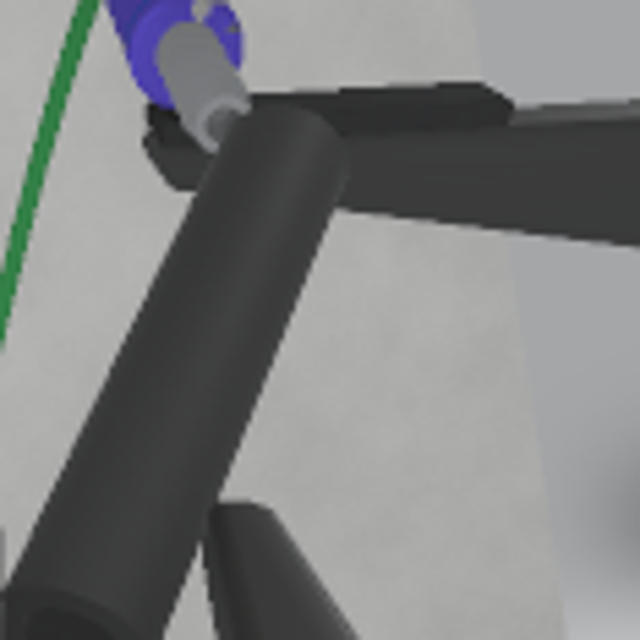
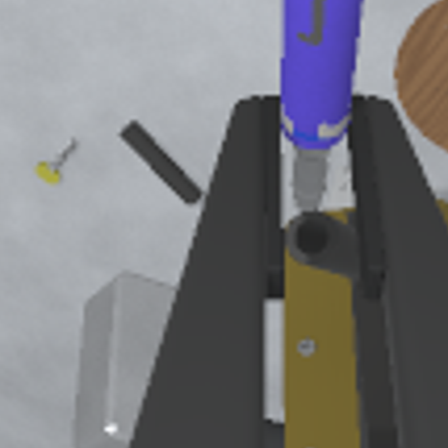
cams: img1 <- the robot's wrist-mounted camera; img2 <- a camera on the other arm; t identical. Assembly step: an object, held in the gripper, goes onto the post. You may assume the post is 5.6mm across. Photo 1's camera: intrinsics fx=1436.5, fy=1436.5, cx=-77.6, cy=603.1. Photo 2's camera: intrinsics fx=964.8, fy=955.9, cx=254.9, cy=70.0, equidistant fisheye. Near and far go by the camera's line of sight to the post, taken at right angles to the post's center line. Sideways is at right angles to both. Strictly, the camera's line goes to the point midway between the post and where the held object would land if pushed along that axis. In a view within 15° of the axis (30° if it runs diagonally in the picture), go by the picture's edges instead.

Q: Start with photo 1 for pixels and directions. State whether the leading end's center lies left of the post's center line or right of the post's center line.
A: Right

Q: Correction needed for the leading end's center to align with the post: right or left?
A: Left

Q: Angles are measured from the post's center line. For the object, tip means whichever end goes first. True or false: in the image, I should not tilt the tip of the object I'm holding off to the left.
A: False

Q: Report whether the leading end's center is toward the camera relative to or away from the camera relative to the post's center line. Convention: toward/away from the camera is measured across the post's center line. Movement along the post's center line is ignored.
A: Away

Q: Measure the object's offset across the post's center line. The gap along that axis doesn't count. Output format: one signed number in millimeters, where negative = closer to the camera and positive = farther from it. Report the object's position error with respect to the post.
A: 2.6

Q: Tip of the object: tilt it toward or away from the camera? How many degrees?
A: Away, 4°

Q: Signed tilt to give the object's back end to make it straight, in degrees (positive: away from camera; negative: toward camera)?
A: -4°
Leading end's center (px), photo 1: (283, 159)
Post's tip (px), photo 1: (223, 124)
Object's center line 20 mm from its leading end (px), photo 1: (203, 341)
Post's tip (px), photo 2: (307, 201)
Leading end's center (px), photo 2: (311, 237)
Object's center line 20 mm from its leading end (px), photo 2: (340, 249)
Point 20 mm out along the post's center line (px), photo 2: (302, 260)
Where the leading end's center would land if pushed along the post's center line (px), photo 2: (313, 219)
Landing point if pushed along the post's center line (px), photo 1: (269, 134)
